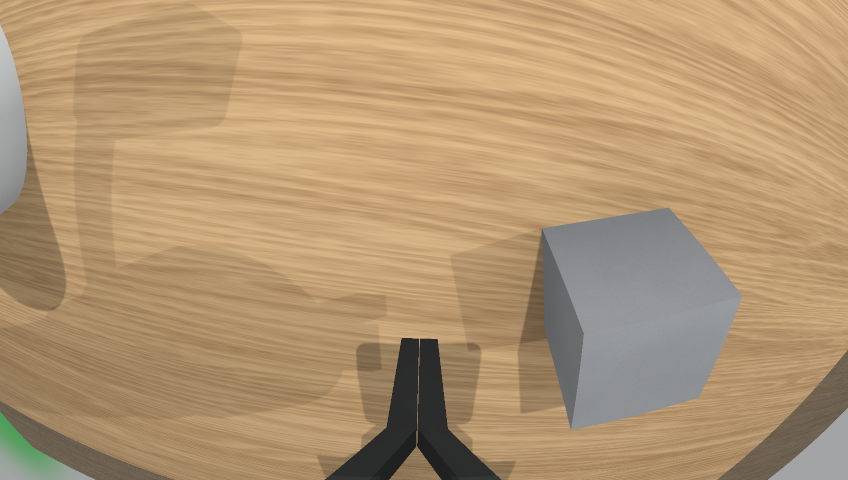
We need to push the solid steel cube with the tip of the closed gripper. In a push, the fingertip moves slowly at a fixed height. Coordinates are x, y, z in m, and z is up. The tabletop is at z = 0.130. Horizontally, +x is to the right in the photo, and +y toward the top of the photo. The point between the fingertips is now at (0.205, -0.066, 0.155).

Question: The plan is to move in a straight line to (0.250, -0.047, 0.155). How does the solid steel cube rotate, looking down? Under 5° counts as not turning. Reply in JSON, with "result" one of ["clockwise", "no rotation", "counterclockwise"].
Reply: {"result": "clockwise"}

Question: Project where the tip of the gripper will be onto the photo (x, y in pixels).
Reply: (596, 295)

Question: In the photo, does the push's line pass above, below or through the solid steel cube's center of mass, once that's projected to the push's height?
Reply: Above it
